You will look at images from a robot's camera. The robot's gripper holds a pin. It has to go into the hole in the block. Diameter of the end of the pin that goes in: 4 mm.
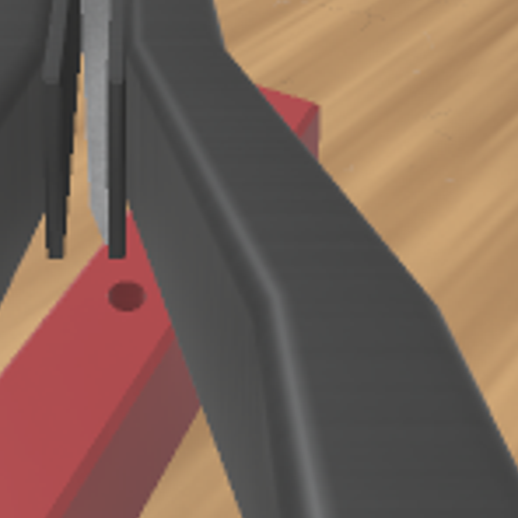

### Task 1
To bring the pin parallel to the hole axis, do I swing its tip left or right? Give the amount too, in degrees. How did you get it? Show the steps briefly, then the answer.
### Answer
Tip at (107, 244)
30 mm back along its center line: (99, 32)
If it were straight, that would be at (105, 32)
The difference has a component of 6.1 px left
At about 8.43 px/mm, that's 6.1 / 8.43 = 0.7 mm
Its top leans asin(0.7 / 30) = 1° that way, so its tip points right
So: 1° left

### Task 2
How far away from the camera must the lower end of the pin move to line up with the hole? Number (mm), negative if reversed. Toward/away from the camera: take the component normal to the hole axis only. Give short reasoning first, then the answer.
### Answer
Tip at (107, 244), hole at (126, 296)
Gap along the axis ≈ 6.0 mm
Pushed straight in, it lands at (107, 283)
Its miss has a component of 12.9 px farther from the camera
Scale that way ≈ 6.12 px/mm
Offset = 12.9 / 6.12 = 2.1 mm
So: -2.1
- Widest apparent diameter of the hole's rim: 39 px
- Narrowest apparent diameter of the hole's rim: 30 px
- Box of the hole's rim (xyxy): [107, 281, 146, 311]
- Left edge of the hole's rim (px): (107, 296)
